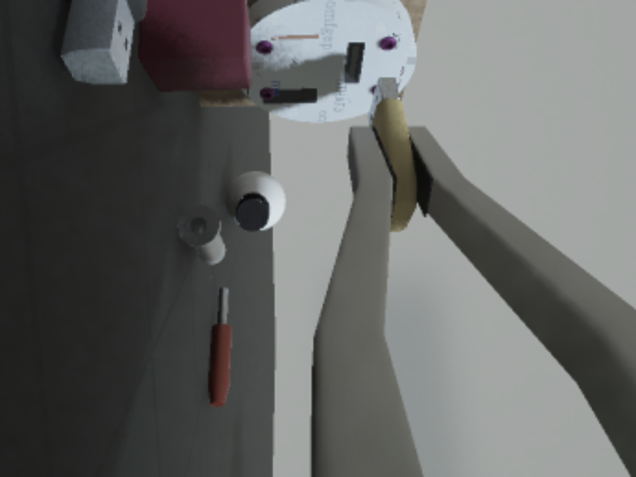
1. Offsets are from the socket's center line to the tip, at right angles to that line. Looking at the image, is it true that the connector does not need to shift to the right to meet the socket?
Yes
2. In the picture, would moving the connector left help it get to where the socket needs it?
Yes
